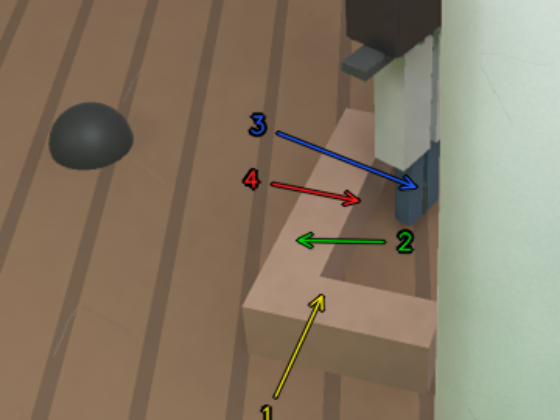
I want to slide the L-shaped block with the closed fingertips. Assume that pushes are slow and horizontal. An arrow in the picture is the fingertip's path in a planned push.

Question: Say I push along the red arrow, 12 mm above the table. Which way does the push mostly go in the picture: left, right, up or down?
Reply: right

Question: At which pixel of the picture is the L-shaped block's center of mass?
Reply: [338, 255]

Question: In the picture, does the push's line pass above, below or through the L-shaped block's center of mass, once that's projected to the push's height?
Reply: Above it

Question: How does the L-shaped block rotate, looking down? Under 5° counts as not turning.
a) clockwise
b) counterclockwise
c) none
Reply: a
